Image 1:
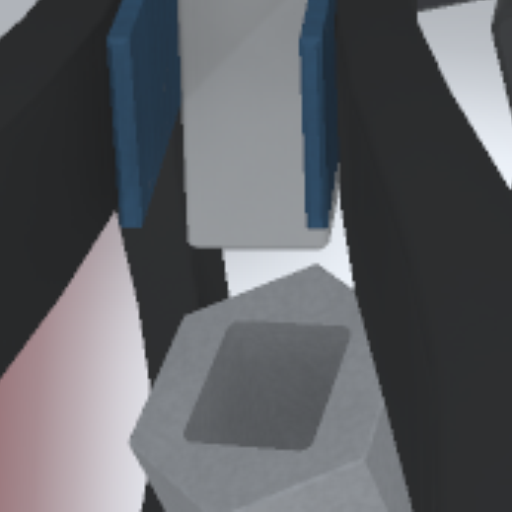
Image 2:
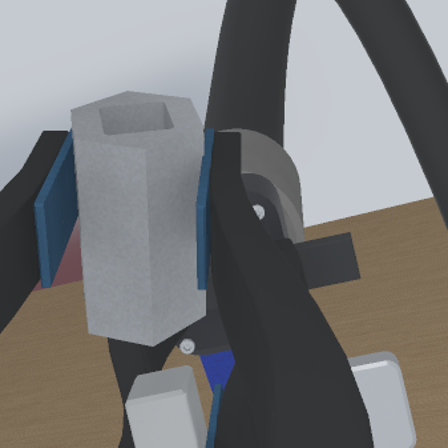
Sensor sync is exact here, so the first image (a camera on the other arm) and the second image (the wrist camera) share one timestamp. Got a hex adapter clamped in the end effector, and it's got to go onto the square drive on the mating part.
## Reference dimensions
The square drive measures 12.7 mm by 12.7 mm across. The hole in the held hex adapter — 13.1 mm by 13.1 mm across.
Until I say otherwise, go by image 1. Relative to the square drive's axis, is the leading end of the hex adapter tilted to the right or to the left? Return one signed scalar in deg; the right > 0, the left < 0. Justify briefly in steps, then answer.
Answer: Leading end at (268, 382)
10 mm back along its center line: (300, 449)
If it were straight, that would be at (271, 475)
The difference has a component of 29.5 px to the right
At about 10.64 px/mm, that's 29.5 / 10.64 = 2.8 mm
Its rear end leans asin(2.8 / 10) = 16° that way, so its leading end points to the left
=> -16
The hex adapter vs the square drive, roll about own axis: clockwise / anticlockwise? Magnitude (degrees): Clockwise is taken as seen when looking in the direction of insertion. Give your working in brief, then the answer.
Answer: Across its leading end, its midline runs from (155, 375) to (386, 390)
Matched to the square drive, that would run from (146, 404) to (392, 361)
So it's rolled about 15° anticlockwise
=> 15° anticlockwise
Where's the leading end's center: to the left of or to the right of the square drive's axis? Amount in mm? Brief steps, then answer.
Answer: Leading end at (268, 382), square drive at (267, 215)
Gap along the axis ≈ 15.5 mm
Pushed straight on, it lands at (263, 233)
Its miss has a component of 4.4 px to the left
Scale that way ≈ 11.02 px/mm
Offset = 4.4 / 11.02 = 0.4 mm
=> 0.4 mm left
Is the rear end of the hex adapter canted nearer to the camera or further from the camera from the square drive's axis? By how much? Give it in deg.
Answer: 15° further
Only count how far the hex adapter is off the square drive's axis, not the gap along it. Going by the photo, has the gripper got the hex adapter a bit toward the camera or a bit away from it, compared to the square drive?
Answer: A bit toward the camera, 2.9 mm.
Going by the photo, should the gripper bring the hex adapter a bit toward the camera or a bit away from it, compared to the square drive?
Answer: A bit away from the camera, 2.9 mm.
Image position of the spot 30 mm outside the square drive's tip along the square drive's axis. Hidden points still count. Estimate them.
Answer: (276, 494)
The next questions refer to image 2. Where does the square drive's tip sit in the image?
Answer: (158, 382)
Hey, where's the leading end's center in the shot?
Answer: (143, 304)
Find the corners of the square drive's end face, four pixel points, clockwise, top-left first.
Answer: (137, 375), (187, 364), (181, 389), (127, 400)
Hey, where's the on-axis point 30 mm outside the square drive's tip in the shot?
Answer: (124, 241)
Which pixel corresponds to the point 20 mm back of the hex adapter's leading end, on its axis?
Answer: (140, 220)
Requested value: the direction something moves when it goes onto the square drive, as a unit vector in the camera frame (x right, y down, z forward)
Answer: [0.23, 0.97, 0.04]
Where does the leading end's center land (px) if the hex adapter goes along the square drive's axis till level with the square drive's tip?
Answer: (161, 375)
